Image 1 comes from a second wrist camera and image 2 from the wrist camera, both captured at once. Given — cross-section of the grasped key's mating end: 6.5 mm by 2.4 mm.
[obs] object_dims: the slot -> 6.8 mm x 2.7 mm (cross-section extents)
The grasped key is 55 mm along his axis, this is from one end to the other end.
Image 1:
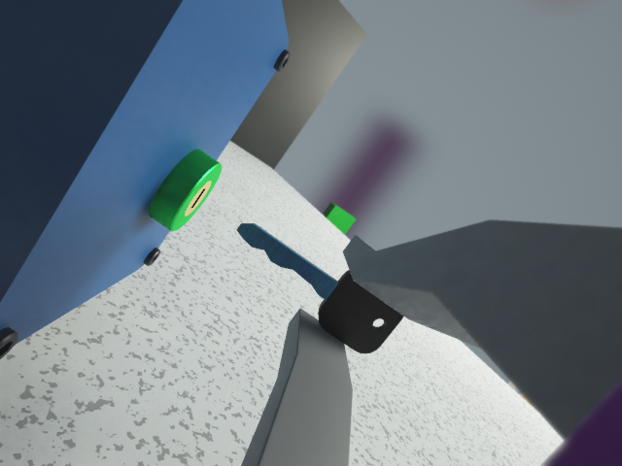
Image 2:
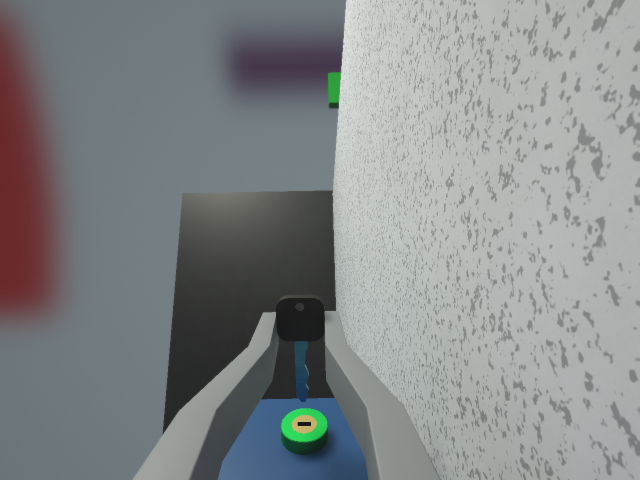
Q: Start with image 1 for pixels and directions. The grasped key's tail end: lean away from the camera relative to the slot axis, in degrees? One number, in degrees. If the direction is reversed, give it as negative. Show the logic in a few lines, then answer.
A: Tip at (239, 226)
50 mm back along its center line: (376, 321)
If it were straight, that would be at (376, 321)
The difference has a component of 0.0 px towards the camera
At about 1.23 px/mm, that's 0.0 / 1.23 = 0.0 mm
Its tail end leans asin(0.0 / 50) = 0° that way
Final answer: 0

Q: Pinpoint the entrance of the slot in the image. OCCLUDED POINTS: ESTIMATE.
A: (198, 198)

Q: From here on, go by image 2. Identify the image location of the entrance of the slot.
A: (304, 424)

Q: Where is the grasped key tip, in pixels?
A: (303, 400)

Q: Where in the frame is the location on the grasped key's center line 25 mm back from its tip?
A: (301, 355)

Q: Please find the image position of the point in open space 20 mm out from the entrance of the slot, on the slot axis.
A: (303, 389)

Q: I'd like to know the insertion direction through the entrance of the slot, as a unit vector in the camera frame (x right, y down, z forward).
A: [0.02, 0.96, 0.28]

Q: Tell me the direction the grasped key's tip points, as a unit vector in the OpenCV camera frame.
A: [0.02, 0.96, 0.28]

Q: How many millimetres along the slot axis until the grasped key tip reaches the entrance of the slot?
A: 14.1 mm

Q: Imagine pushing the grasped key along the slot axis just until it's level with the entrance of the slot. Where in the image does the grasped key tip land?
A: (304, 424)

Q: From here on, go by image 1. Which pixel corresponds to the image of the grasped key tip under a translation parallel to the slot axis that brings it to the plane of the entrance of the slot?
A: (198, 198)
